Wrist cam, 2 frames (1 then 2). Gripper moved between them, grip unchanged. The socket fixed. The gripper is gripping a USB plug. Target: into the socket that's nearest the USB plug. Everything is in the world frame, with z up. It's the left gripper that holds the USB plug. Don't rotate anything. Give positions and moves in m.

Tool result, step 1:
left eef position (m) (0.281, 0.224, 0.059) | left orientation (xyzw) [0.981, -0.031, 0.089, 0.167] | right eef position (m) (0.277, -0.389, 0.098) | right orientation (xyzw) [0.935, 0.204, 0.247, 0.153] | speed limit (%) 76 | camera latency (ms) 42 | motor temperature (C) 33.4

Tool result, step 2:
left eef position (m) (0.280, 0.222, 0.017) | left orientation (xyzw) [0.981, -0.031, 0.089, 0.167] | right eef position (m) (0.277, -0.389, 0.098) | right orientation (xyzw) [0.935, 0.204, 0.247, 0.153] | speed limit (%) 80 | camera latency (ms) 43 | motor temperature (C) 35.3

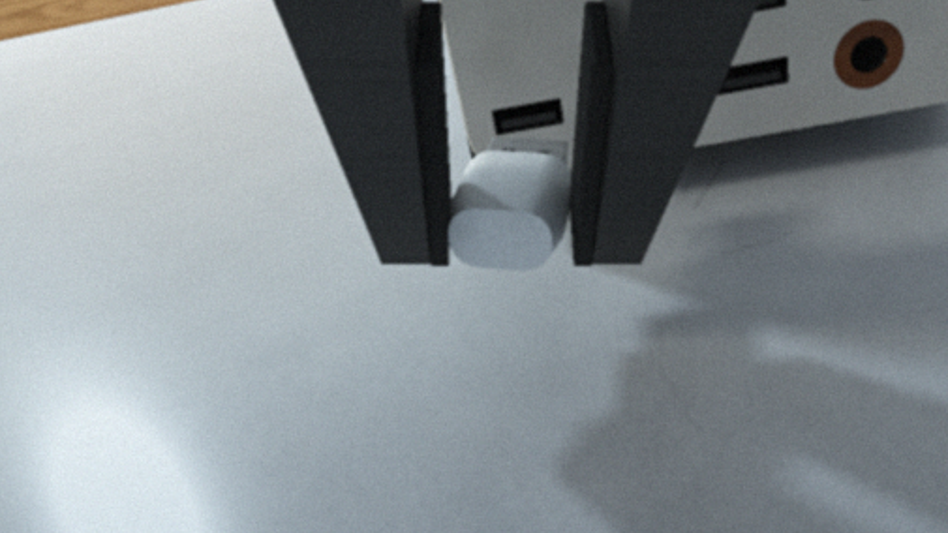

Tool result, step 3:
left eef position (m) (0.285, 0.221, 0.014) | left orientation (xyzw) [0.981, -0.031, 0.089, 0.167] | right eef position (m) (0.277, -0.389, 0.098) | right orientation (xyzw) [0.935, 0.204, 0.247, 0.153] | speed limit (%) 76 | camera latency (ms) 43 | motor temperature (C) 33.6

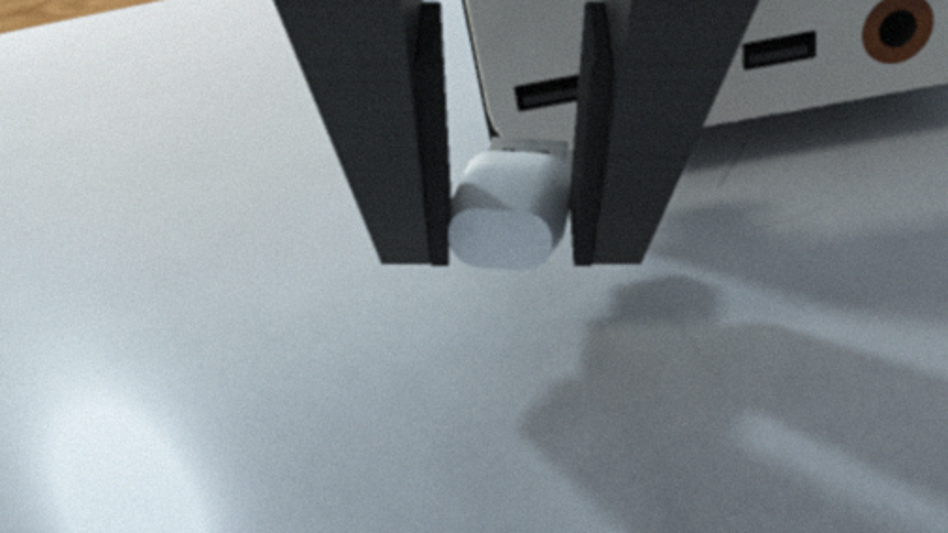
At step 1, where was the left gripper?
(0.281, 0.224, 0.059)
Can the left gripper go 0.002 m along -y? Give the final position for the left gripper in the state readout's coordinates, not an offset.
(0.285, 0.219, 0.014)
